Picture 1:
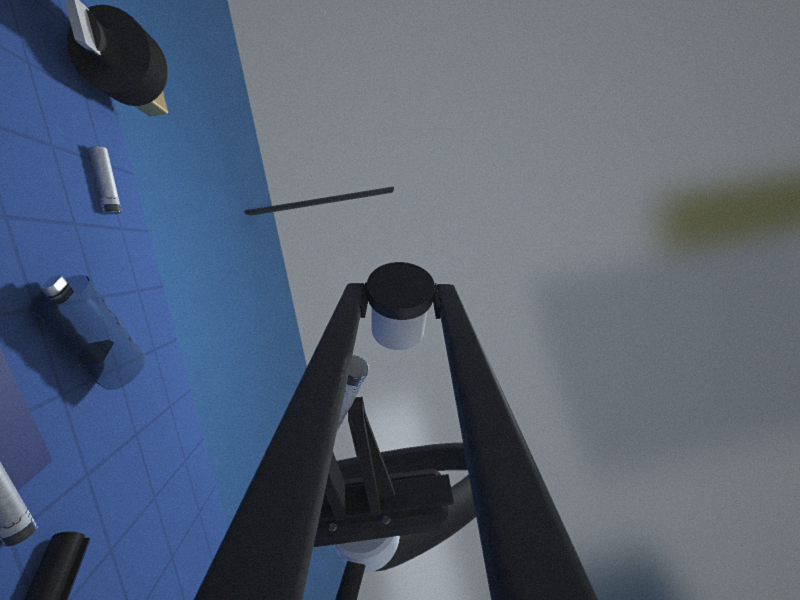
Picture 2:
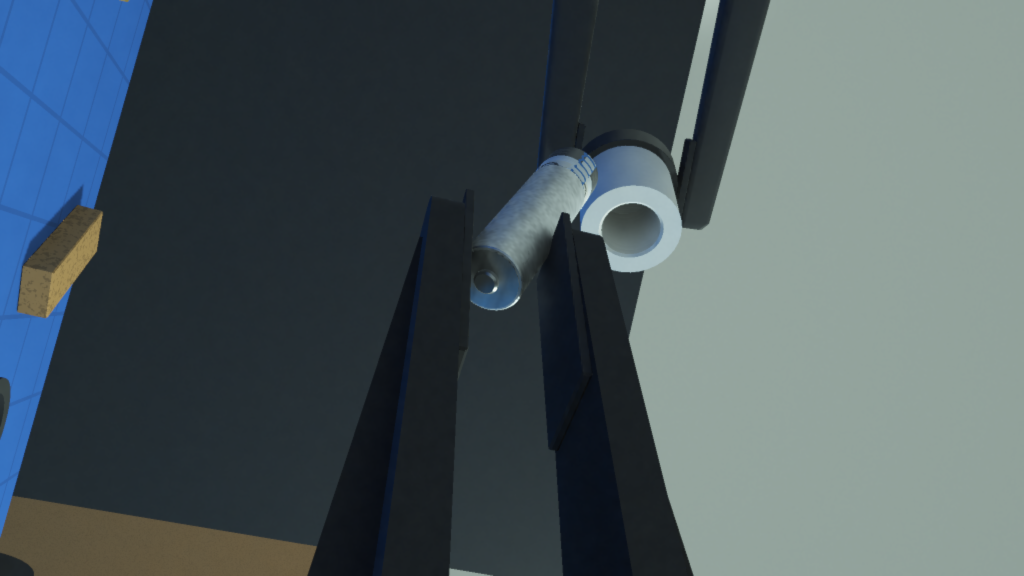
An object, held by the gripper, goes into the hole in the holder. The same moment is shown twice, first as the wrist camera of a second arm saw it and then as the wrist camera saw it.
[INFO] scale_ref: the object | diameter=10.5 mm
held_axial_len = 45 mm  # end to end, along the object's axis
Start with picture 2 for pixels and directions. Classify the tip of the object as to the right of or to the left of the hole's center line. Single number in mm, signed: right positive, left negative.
-10.5

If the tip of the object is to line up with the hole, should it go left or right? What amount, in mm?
10.5 mm right
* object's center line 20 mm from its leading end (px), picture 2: (538, 214)
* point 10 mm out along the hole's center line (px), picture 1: (396, 344)
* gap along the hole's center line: 6.4 mm
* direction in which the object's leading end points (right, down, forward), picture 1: [0.35, -0.68, -0.64]
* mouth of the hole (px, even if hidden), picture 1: (397, 328)
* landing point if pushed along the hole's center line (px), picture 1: (355, 356)
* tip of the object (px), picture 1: (355, 366)
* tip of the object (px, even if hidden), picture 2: (571, 173)

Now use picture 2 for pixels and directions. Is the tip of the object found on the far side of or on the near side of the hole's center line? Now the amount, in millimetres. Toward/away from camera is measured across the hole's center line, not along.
17.5 mm to the near side
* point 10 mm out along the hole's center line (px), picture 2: (634, 256)

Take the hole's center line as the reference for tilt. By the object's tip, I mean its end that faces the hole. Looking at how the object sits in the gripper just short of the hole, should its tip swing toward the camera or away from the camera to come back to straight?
Its tip should swing 8° toward the camera.

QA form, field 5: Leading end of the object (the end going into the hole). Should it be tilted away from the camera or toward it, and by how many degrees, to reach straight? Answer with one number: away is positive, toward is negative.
-8°
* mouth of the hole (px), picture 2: (631, 230)
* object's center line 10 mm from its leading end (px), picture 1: (348, 380)
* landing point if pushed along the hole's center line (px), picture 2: (570, 158)

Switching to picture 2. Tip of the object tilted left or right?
Right

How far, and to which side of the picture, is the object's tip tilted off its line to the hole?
16° to the right
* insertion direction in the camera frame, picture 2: [0.04, -0.57, 0.82]
